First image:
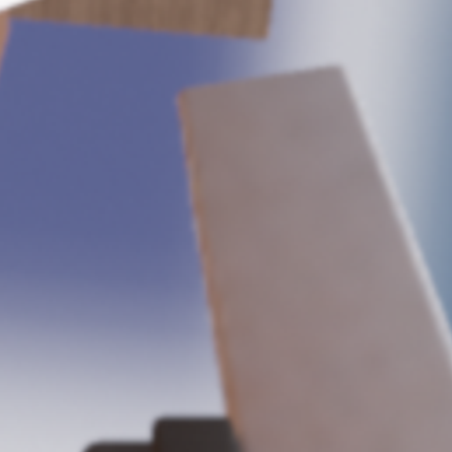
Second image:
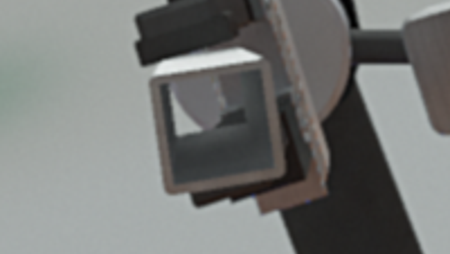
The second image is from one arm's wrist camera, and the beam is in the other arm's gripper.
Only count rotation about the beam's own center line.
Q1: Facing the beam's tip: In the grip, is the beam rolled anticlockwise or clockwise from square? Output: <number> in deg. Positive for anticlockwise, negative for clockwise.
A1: -9
